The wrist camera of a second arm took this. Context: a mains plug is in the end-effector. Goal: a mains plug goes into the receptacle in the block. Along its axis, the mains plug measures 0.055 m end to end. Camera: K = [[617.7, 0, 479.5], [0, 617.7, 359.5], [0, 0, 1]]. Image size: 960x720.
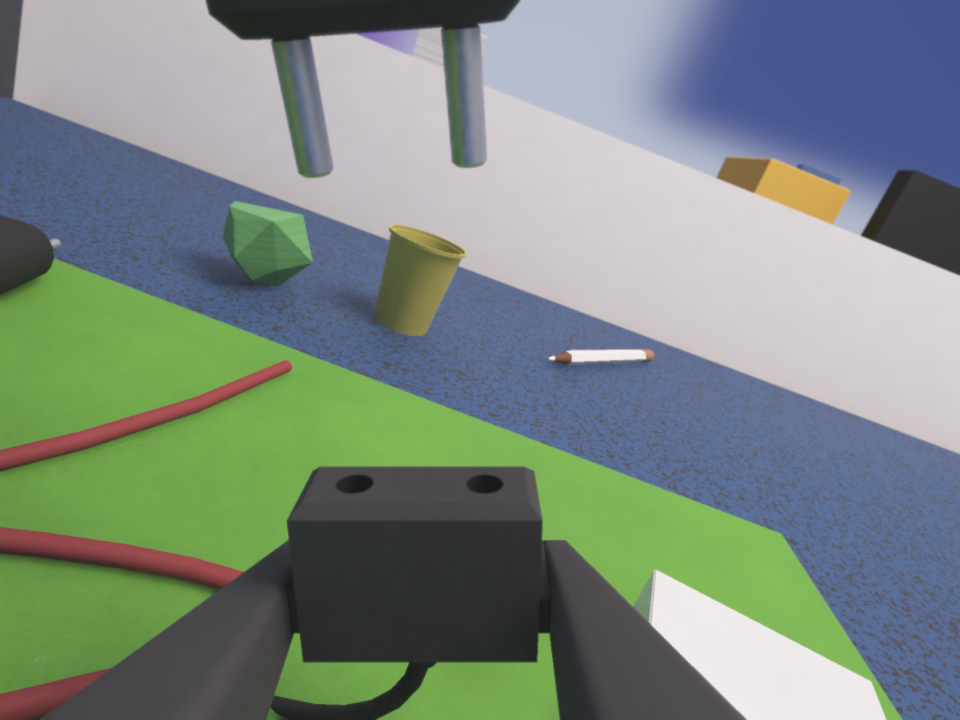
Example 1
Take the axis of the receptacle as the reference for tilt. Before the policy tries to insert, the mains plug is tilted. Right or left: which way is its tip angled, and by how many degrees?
Right, 5 degrees
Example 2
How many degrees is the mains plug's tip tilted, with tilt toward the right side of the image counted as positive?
5°
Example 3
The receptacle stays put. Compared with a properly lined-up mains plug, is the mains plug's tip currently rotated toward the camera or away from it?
The tip is rotated 11° away from the camera.
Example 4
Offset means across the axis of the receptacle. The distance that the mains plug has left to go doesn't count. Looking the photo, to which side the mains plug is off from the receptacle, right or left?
Left
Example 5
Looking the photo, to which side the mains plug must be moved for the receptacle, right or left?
Right
